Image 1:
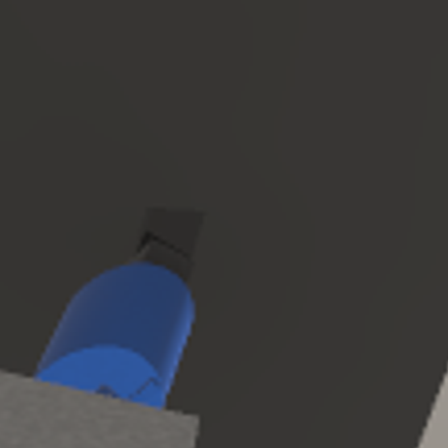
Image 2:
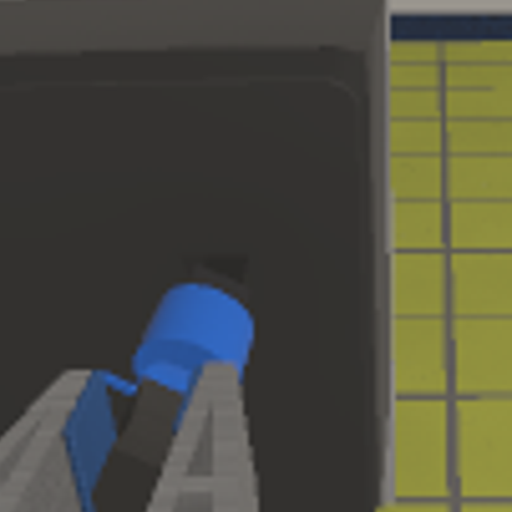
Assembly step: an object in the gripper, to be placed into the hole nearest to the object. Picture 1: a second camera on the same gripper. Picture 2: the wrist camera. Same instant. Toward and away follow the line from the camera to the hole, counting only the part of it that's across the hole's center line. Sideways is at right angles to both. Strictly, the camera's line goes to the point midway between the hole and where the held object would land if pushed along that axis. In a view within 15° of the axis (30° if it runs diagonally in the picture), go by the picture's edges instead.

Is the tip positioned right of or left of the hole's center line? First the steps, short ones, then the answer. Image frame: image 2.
Tip at [219, 287], hole at [215, 272]
Gap along the axis ≈ 3.8 mm
Pushed straight in, it lands at [223, 277]
Its miss has a component of 9.0 px right
Scale that way ≈ 6.76 px/mm
Offset = 9.0 / 6.76 = 1.3 mm
Answer: Right
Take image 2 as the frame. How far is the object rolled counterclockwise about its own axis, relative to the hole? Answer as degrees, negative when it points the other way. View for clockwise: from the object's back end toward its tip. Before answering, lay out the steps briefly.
Across its tip, its midline runs from [192, 275] to [245, 299]
Matched to the hole, that would run from [190, 287] to [248, 287]
So it's rolled about 27° clockwise
Answer: -27
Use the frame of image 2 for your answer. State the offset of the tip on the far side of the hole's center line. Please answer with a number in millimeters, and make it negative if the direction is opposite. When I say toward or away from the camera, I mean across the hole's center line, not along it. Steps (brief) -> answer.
Image 2: tip at [219, 287], hole at [215, 272]
Image 1: tip at [146, 274], hole at [163, 250]
Let g be the gap along the axis, d the offset away from image 2's camera, and s the offset to the right in image 2
s ≈ 1.3 mm
In image 2 it looks 1.8 mm out along the axis: 0.44 g + 0.9 d - 0.01 s = 1.8
In image 1 it looks 2.7 mm out along the axis: 0.43 g - 0.3 d + 0.85 s = 2.7
Solving: g = 3.8 mm, d = 0.1 mm
Answer: 0.1
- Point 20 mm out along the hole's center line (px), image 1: [125, 343]
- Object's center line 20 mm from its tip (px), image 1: [105, 372]
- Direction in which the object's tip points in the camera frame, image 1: [-0.01, -0.43, 0.90]
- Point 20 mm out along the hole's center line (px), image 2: [191, 333]
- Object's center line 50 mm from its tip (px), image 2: [148, 474]
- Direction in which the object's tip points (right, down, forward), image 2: [-0.01, -0.43, 0.90]
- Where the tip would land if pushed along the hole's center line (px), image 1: [153, 258]
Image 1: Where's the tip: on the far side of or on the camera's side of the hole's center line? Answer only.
Far side
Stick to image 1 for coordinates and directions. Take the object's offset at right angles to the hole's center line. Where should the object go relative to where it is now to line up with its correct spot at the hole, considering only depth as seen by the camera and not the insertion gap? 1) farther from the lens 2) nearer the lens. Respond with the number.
2
